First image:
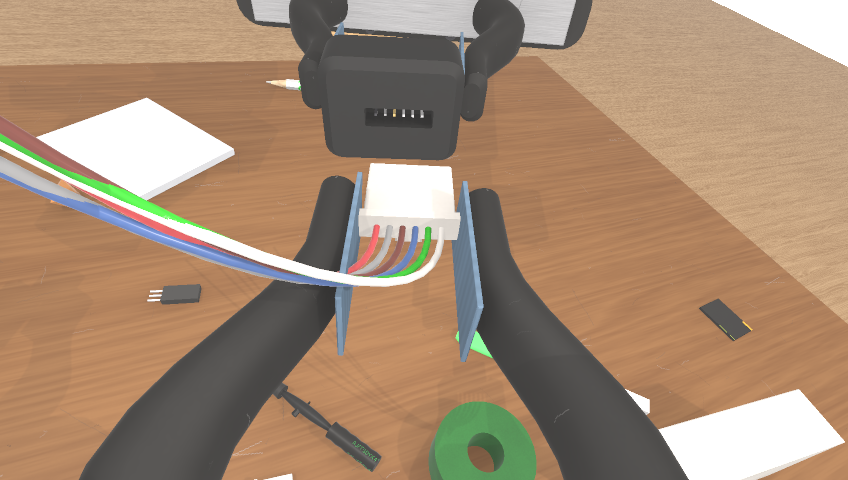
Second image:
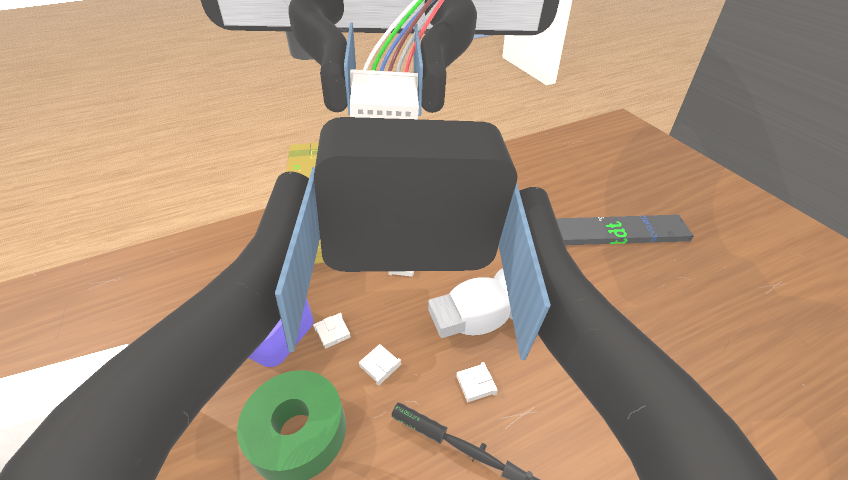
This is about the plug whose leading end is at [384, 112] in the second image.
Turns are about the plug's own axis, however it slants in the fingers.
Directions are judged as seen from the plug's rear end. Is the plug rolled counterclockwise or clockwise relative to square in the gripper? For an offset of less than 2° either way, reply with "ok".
Counterclockwise
